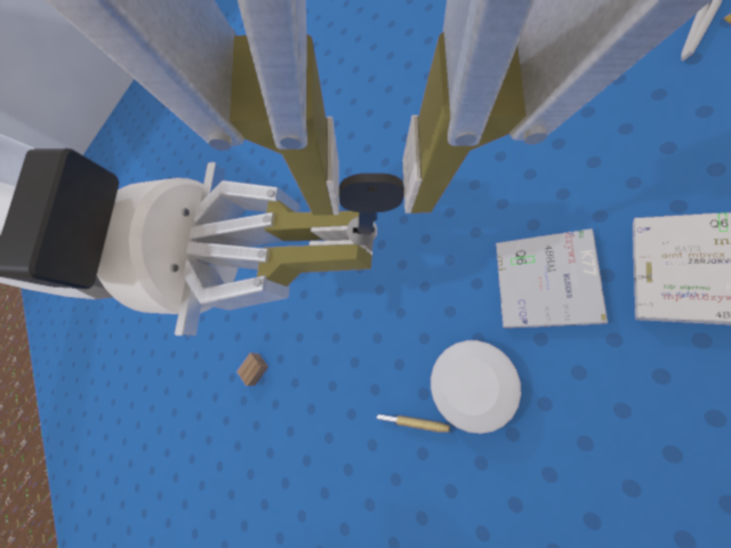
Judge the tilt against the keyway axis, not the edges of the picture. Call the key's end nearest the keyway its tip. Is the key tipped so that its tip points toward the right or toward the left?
Its tip points toward the left.

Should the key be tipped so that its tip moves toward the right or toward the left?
Its tip should move toward the right.

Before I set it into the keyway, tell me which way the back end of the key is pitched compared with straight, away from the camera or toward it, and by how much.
Away from the camera by 4°

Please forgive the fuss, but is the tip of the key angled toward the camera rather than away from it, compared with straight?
Yes

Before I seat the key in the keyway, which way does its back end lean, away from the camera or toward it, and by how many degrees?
Away from the camera, by 4 degrees.

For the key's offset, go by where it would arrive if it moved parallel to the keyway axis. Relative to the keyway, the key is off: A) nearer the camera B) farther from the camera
A

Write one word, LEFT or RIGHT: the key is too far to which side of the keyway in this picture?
RIGHT

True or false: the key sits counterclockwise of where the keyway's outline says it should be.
True.
